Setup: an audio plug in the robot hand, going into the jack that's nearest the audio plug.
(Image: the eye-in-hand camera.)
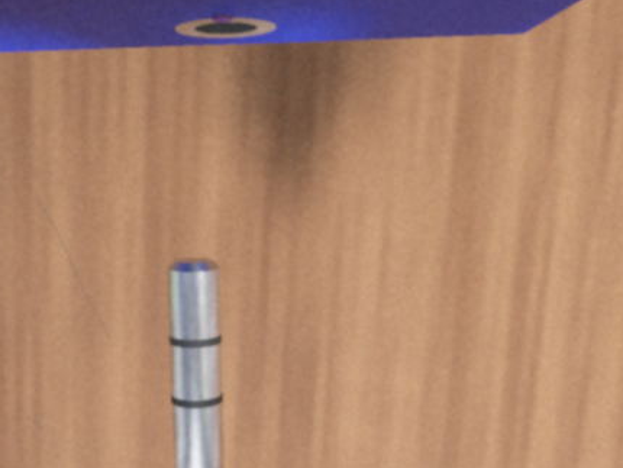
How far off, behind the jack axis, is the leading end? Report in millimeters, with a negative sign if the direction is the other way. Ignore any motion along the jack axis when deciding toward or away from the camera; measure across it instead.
7.8
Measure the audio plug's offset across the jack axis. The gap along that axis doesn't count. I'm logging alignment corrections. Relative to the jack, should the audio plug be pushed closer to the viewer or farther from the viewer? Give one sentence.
It should be pushed closer to the viewer.
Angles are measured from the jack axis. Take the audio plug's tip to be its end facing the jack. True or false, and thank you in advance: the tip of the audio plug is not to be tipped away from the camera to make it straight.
False
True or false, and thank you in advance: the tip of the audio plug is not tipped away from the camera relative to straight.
True
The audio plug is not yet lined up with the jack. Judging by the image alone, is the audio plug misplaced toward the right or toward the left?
Toward the left
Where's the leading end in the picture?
(193, 260)
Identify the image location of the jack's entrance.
(225, 28)
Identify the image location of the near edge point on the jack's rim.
(226, 21)
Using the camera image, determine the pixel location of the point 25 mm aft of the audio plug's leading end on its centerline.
(198, 456)
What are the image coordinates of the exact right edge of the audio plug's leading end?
(211, 259)
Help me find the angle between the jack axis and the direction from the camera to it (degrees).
80°
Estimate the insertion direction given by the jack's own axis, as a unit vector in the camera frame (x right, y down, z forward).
[-0.04, -0.98, -0.18]
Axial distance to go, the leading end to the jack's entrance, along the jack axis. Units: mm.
24.8 mm
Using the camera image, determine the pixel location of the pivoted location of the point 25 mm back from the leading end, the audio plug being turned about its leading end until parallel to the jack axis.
(204, 459)
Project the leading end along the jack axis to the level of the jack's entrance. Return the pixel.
(181, 42)
